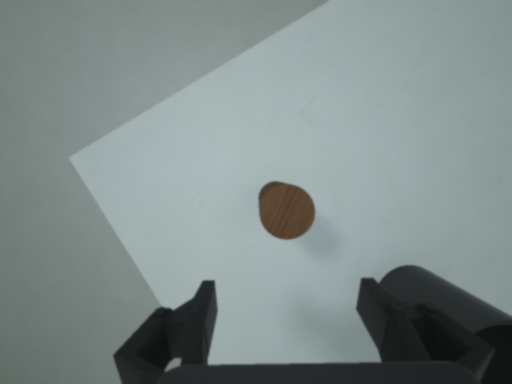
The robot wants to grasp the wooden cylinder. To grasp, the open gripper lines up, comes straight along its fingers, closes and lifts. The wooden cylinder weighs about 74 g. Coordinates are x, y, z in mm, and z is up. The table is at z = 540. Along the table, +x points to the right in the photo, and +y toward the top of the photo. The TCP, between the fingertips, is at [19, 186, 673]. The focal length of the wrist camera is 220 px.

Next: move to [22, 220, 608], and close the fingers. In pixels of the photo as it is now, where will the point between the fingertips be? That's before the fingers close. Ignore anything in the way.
[280, 214]

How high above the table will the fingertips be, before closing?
68 mm

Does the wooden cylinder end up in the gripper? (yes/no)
yes
